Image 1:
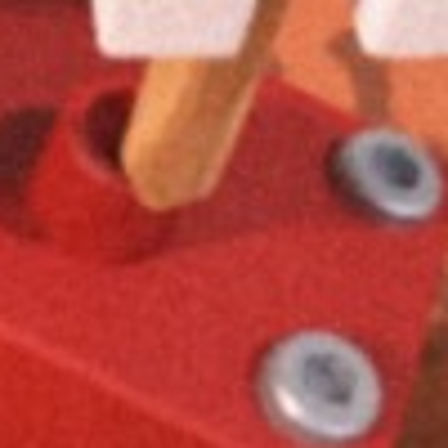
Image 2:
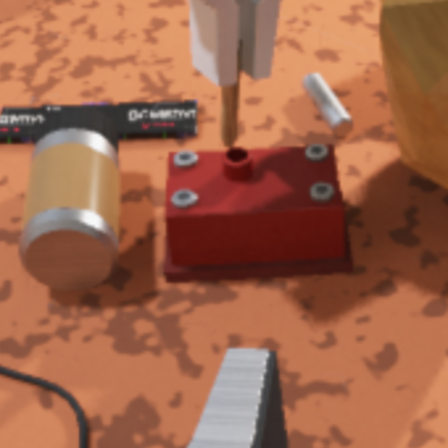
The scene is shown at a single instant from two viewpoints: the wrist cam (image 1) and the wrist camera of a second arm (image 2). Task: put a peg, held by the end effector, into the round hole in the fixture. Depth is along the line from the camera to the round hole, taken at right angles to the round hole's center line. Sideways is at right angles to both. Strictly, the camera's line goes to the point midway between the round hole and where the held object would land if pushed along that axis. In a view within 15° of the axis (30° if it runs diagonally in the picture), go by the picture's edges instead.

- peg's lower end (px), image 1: (160, 191)
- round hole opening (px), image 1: (139, 131)
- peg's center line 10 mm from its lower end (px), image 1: (200, 82)
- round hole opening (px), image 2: (237, 155)
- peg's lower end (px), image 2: (228, 146)
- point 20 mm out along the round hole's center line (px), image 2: (232, 99)
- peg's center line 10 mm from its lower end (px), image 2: (229, 115)
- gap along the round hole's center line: 0.4 mm
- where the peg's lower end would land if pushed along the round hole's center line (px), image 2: (228, 147)
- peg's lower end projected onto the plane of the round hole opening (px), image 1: (157, 195)

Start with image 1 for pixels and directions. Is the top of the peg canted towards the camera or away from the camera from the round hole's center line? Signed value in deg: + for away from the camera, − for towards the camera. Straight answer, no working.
-11.0

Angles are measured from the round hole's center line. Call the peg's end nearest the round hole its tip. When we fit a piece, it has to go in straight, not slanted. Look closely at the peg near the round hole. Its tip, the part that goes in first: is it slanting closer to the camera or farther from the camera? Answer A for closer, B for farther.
B

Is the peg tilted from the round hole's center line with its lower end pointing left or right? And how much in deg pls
5.0° right

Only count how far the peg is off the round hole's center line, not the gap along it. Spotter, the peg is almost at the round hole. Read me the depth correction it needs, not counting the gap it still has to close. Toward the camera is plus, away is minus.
-3.7 mm

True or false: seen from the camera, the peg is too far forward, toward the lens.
True

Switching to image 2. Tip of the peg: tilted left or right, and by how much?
Left by 5.9°

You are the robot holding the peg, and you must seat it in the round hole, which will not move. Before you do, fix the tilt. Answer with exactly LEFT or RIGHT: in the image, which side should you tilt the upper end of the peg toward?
LEFT
